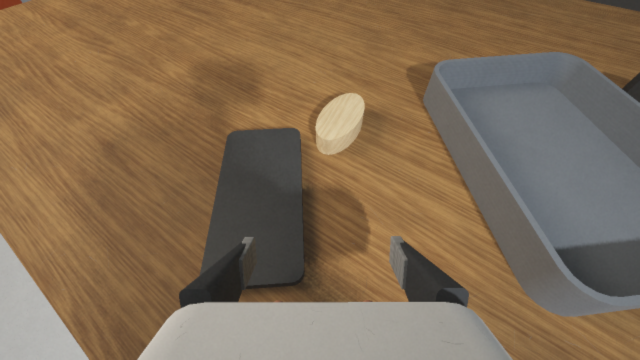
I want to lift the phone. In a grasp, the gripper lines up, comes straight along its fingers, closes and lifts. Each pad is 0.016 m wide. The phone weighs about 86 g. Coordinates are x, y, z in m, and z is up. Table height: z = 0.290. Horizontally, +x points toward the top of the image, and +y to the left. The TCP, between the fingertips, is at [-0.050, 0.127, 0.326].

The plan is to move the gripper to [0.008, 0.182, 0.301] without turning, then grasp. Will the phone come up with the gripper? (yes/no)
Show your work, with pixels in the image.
Open fingertips: [208, 194] and [308, 193]
Their height above the table: 0.011 m
Way in: clear.
The fingers overlap it by 0.006 m from their tips.
Width at the pads: 0.074 m
Once gripped, the pads press on it about 5° from head-on.
Weight: about 86 g
Center of mass: [259, 194]
The pads can hold that.
Answer: yes

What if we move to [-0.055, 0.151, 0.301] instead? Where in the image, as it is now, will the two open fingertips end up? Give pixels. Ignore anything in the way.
[228, 269] and [348, 269]

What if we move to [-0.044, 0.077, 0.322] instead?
[333, 242] and [461, 242]

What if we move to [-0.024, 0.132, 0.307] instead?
[260, 226] and [373, 225]

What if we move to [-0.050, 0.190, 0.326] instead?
[158, 250] and [291, 249]
